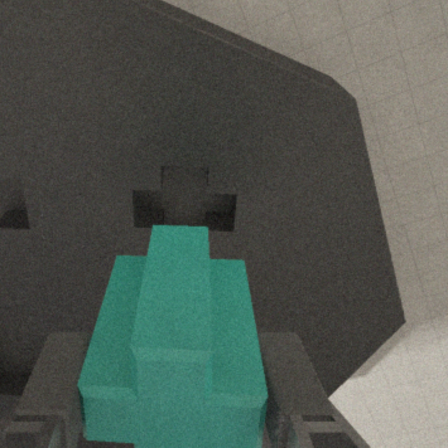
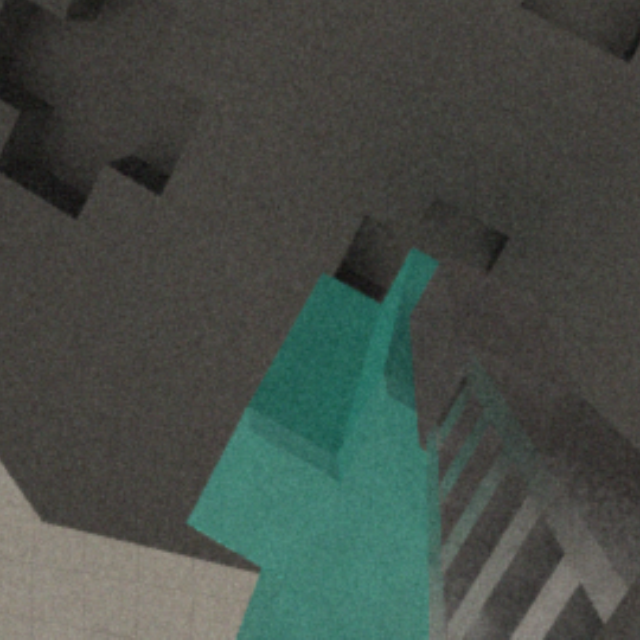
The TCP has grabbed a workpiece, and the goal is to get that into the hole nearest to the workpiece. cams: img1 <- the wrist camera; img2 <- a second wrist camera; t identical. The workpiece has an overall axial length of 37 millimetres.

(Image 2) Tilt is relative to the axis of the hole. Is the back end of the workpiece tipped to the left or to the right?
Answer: right
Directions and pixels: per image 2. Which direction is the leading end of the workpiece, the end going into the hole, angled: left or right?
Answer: left
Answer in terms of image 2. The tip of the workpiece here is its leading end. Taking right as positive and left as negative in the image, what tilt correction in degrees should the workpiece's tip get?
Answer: 4.5°
